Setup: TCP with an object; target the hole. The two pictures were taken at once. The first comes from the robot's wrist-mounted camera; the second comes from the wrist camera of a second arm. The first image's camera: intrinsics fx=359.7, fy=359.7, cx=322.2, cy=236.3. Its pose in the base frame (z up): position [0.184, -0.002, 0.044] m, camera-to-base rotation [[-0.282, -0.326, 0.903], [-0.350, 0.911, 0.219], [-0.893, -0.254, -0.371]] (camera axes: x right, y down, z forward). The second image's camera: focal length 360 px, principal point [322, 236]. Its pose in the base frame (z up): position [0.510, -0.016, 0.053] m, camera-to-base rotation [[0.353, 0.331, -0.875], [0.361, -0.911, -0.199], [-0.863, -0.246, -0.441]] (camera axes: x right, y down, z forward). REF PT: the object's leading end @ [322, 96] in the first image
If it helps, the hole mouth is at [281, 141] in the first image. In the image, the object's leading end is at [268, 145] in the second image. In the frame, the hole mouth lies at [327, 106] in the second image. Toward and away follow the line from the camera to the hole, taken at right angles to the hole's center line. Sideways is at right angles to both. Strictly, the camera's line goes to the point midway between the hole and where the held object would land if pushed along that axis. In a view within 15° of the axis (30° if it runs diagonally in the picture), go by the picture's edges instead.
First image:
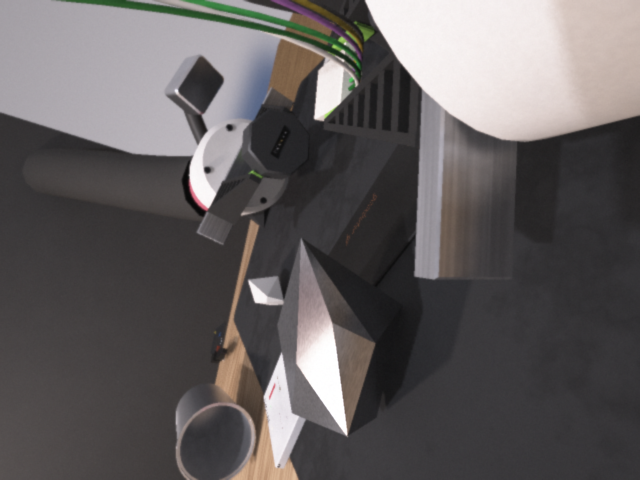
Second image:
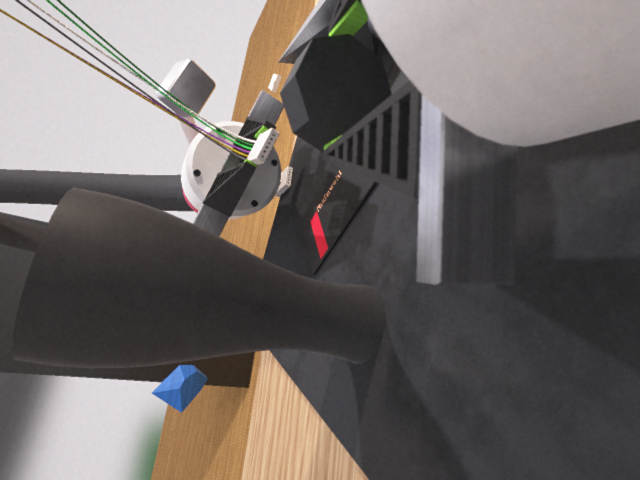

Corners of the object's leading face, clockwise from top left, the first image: [318, 69], [330, 72], [326, 121], [314, 119]
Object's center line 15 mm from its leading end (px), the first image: [339, 84]
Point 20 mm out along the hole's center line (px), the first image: [294, 131]
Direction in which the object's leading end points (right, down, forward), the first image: [-0.37, -0.11, 0.92]
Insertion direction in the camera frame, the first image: [-0.42, 0.00, 0.91]
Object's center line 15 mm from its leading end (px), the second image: [260, 148]
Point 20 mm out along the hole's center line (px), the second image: [306, 123]
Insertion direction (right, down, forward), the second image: [0.42, -0.02, -0.91]
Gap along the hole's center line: 60.6 mm
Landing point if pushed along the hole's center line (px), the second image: [315, 104]
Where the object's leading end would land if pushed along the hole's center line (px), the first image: [273, 136]

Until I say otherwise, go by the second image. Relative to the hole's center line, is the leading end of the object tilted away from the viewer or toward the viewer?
Toward

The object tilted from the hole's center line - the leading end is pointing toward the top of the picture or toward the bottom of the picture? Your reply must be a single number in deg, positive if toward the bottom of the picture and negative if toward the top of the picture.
5

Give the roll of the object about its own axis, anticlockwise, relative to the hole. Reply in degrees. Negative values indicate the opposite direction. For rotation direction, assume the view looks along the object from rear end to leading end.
23

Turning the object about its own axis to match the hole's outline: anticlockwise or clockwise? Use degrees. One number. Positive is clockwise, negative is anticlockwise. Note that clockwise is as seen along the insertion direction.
23

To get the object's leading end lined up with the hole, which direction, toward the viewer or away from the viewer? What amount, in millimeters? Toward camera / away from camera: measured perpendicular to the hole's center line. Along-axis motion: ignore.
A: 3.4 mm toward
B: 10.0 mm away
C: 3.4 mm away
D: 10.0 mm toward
C

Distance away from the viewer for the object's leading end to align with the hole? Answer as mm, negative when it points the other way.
3.4

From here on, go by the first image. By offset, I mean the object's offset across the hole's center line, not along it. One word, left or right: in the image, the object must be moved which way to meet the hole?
right

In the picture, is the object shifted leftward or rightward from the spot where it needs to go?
It's shifted leftward.
